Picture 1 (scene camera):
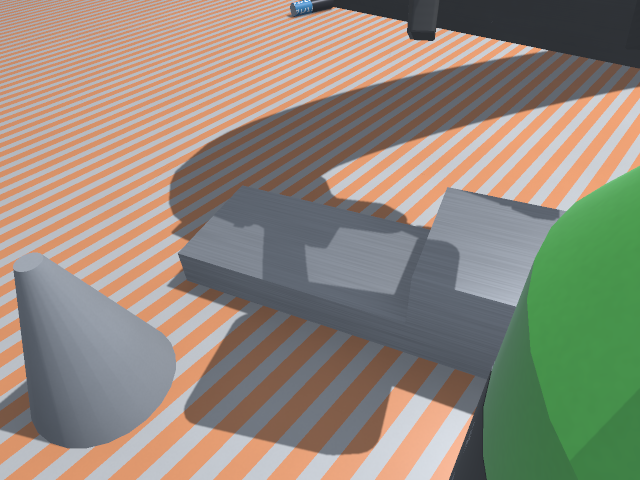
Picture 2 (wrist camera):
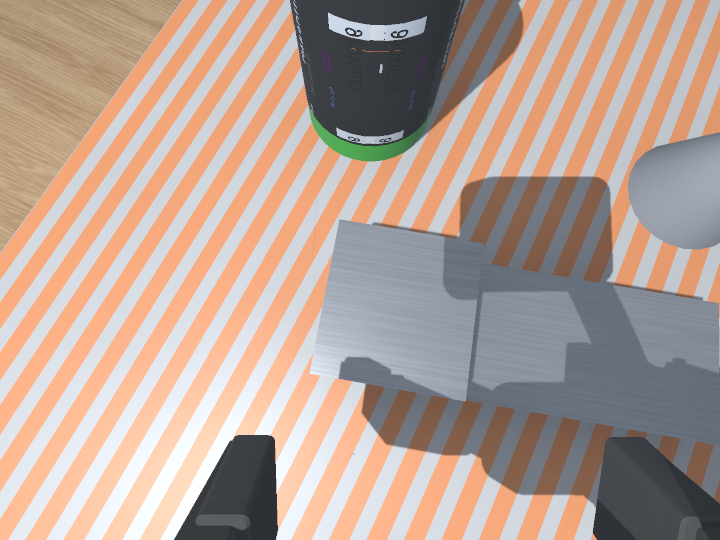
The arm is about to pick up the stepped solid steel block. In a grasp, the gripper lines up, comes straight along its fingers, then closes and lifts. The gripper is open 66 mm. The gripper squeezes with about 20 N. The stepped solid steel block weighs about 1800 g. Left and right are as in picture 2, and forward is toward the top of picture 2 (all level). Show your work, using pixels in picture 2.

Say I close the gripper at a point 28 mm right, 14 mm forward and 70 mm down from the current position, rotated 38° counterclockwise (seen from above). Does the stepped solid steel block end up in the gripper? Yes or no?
Open fingertips: (406, 454) and (541, 339)
Their height above the table: 28 mm
Way in: clear.
The fingers overlap it by 11 mm from their tips.
They meet a corner or a slope.
That's too steep for friction to hold.
Answer: No
